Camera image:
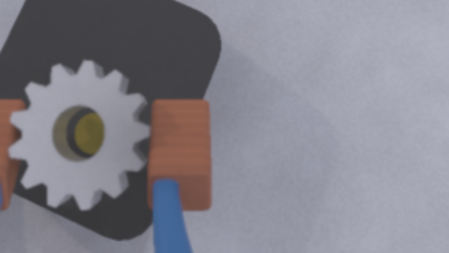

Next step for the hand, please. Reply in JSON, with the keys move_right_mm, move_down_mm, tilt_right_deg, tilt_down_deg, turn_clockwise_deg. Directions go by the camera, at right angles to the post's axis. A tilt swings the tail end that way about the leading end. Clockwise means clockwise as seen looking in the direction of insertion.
{"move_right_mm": 0.1, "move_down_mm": 0.2, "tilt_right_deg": 0, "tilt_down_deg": 0, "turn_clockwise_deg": 0}
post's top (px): (93, 133)
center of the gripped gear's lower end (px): (89, 132)
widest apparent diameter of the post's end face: 41 px
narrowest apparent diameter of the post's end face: 38 px
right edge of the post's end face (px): (113, 133)
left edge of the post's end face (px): (74, 133)
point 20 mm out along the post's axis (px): (79, 135)

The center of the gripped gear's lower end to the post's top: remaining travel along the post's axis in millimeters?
Hard to tell when looking along the axis: about 0 to 11 mm. A side view would settle it.
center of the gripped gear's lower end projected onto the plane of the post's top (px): (93, 132)
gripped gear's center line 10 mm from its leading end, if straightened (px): (82, 133)
